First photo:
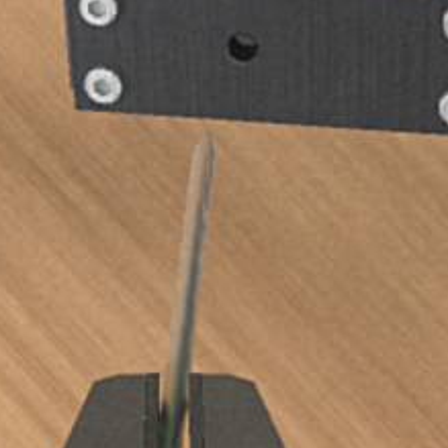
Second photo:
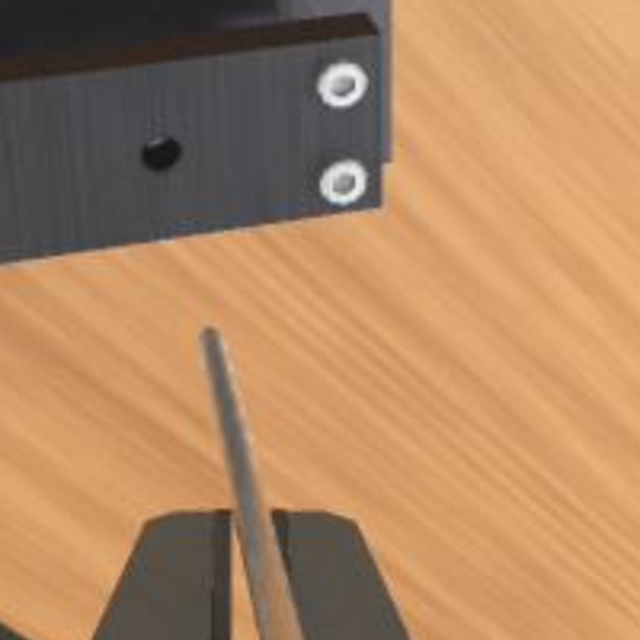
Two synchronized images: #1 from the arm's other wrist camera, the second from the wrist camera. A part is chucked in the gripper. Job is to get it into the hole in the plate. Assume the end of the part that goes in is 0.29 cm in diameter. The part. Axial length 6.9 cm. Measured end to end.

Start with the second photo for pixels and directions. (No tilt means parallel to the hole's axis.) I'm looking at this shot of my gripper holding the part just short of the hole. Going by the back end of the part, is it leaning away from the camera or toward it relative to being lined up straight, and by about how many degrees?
Toward the camera, 17°
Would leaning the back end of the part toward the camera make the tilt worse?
Yes
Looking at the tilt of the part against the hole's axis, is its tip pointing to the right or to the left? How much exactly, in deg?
1 deg right
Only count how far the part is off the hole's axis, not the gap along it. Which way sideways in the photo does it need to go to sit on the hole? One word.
right
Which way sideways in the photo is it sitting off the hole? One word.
left
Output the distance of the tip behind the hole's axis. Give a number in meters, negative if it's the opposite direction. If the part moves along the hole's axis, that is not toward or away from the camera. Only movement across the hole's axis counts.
0.0026
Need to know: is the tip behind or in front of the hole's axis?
Behind
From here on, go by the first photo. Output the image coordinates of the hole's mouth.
(241,49)
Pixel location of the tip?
(206,130)
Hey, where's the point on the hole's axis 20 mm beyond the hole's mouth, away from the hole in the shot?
(220,109)
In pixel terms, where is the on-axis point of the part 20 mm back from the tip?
(192,252)
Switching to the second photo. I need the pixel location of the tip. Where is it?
(207,327)
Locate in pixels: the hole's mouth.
(160,156)
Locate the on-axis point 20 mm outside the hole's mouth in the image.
(189,246)
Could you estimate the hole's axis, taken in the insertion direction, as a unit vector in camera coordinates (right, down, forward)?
[-0.19, -0.37, 0.91]
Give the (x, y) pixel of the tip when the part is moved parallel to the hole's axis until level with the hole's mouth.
(160,175)
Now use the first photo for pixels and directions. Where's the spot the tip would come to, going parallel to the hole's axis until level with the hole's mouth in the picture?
(242,34)
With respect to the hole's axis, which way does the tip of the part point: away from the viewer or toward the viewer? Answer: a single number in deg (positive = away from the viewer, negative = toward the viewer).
-14
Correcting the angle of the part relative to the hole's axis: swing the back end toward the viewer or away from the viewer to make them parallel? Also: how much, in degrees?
14 deg toward
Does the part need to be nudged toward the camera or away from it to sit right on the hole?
Away from it
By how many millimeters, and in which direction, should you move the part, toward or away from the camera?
2.6 mm away from the camera
